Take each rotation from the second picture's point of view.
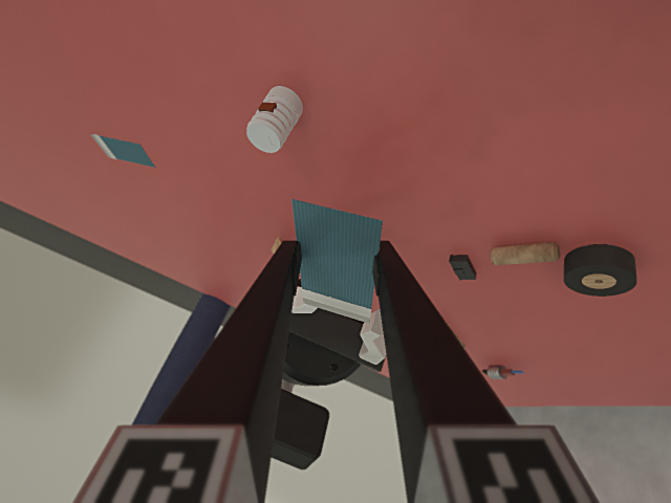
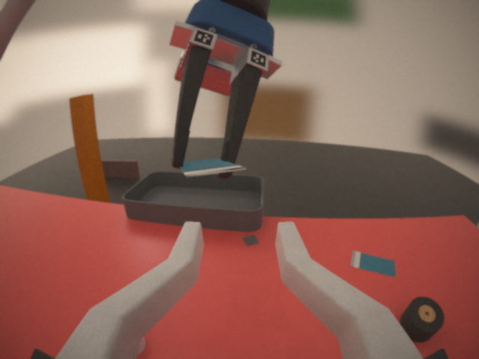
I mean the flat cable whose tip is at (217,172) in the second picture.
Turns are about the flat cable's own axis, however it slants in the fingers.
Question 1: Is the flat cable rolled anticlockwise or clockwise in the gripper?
anticlockwise
